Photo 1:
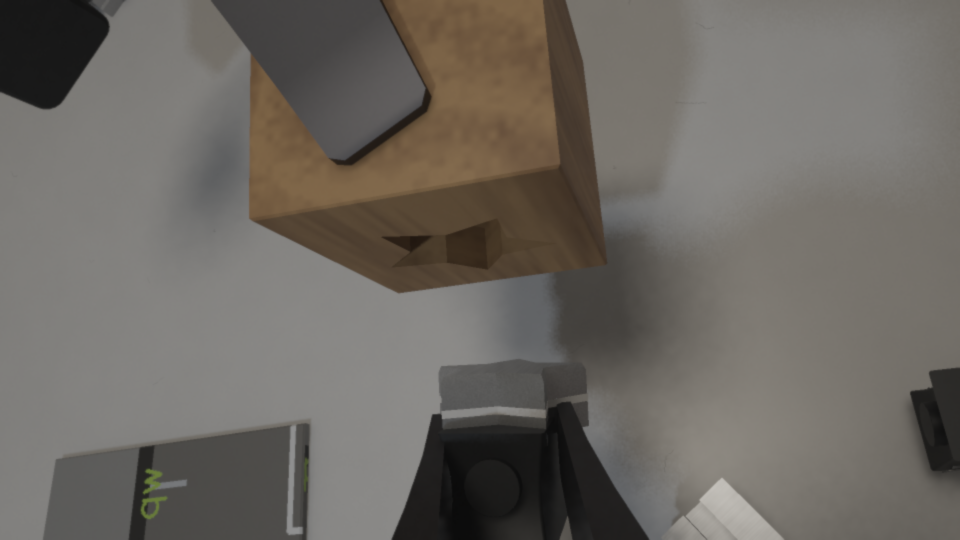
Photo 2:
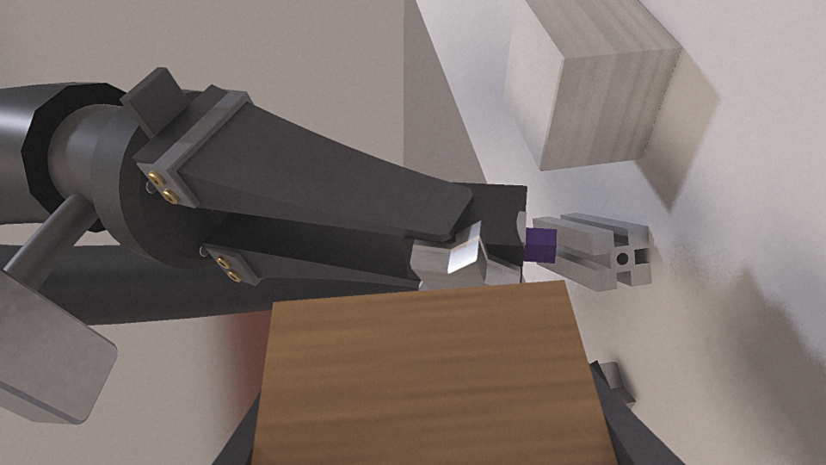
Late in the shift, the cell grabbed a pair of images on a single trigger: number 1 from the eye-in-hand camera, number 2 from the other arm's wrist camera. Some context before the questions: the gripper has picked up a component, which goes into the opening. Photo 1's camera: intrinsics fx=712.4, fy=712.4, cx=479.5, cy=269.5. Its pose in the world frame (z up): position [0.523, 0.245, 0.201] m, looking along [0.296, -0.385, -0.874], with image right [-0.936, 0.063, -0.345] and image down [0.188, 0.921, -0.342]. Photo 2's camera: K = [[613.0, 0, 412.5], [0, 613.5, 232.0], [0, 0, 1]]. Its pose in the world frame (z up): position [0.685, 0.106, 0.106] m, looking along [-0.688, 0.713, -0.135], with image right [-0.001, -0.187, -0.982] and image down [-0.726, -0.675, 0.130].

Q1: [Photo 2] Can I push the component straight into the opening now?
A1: No. Swing the component's back end 12° left and 4° to the far side, pivoting on its leading end. Shift the component 9 mm left and 5 mm to the near side. Then slide it straight in.
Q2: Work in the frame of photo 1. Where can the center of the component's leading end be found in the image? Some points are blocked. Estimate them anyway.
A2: [505, 367]
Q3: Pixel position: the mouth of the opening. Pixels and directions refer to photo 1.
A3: [462, 248]
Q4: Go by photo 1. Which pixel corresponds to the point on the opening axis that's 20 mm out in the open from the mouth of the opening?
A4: [469, 354]
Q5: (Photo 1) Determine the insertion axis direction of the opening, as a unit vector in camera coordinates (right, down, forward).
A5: [-0.07, -0.97, 0.25]
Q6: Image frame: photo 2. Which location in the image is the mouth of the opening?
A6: [431, 355]
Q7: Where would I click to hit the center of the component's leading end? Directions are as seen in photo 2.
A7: [459, 291]
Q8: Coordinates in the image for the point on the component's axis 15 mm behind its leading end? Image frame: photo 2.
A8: [465, 246]
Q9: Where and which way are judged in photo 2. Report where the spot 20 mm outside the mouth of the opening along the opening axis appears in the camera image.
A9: [426, 289]
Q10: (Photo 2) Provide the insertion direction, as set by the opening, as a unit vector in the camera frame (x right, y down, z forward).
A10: [0.05, 0.72, -0.70]
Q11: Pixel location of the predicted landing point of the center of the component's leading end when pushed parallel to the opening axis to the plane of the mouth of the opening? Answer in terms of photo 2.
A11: [468, 362]
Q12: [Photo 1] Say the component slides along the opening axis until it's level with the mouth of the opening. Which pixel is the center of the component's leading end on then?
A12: [496, 256]
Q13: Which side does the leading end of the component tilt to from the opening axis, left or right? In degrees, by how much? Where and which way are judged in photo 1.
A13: 1° right
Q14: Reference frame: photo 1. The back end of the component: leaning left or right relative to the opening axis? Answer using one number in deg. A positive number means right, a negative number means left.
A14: -1
